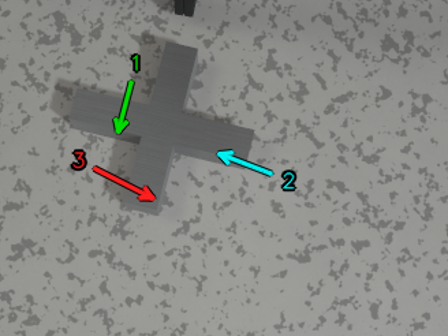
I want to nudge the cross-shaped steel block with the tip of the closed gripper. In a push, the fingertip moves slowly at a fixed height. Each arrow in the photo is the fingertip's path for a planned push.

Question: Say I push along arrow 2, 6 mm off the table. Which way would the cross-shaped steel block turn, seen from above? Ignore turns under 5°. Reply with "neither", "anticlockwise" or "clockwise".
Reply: neither

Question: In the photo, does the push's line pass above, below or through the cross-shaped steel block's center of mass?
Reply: Through it

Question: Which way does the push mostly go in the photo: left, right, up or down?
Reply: left

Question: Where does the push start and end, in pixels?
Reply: From (270, 173) to (219, 153)
